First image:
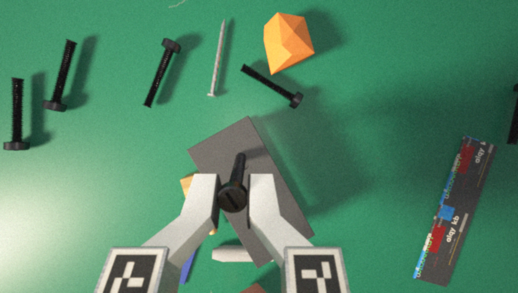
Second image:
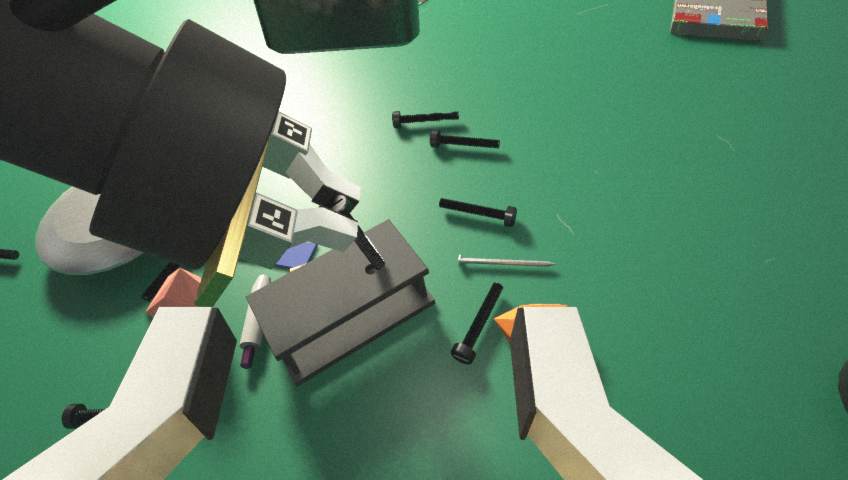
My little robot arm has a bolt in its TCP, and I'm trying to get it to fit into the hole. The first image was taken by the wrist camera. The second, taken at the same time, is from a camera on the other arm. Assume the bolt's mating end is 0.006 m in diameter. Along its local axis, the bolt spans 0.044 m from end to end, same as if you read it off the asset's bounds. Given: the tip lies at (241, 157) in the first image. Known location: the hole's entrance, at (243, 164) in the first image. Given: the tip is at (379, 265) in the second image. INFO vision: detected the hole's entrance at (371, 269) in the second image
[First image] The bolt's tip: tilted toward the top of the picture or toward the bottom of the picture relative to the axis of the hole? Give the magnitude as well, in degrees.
14.8 degrees up

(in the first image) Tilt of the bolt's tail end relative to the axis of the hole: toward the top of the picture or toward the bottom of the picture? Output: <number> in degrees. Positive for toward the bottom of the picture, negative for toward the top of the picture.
14.8

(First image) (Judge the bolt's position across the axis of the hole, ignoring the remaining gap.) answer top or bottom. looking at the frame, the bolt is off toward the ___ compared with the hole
top

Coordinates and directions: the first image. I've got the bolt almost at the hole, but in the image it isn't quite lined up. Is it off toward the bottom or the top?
top
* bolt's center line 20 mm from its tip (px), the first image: (237, 172)
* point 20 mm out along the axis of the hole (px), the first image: (243, 170)
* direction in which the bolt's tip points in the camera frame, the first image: [0.00, -0.32, 0.95]
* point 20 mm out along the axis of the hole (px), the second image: (362, 243)
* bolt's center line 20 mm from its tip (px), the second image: (360, 239)
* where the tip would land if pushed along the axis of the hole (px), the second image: (380, 266)
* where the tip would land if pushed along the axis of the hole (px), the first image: (241, 156)
